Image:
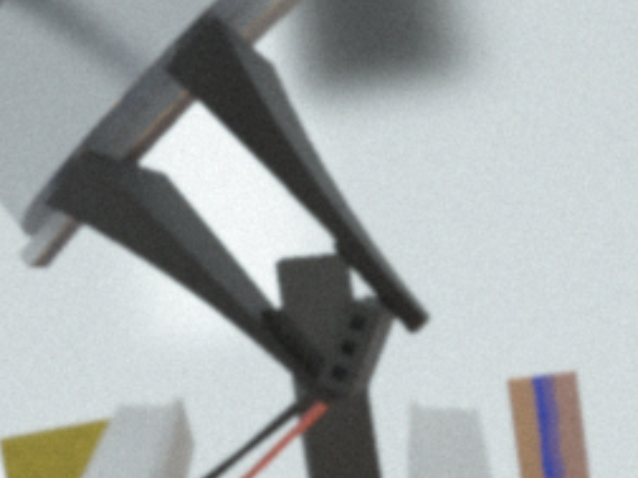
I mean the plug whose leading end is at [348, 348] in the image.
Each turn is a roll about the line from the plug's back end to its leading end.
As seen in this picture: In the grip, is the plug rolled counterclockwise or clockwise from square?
Counterclockwise
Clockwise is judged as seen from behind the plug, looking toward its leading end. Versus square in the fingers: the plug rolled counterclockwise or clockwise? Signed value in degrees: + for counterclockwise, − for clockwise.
-27
